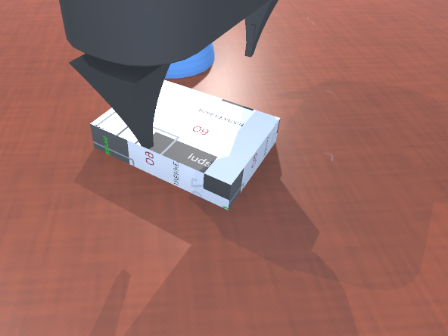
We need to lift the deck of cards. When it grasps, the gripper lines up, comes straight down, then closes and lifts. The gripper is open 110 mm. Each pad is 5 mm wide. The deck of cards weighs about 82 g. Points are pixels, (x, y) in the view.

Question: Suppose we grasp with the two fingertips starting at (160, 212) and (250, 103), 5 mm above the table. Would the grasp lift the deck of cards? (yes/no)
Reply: yes
